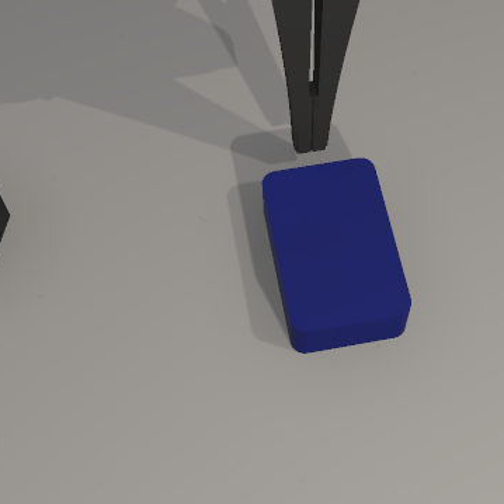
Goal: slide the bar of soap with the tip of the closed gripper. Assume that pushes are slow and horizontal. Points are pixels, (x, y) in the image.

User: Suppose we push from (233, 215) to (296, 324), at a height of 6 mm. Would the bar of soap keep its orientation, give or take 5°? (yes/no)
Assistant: no
